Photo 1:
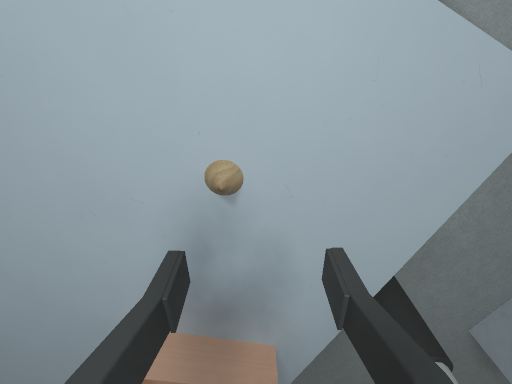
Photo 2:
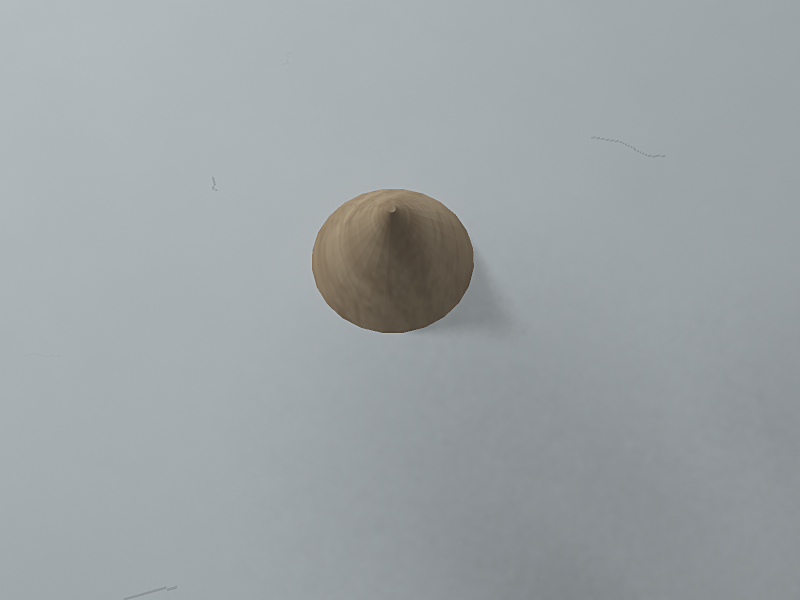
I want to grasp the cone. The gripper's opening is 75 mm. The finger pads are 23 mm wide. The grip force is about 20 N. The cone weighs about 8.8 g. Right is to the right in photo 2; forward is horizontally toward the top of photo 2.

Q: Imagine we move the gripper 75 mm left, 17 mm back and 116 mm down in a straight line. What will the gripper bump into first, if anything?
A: Nothing
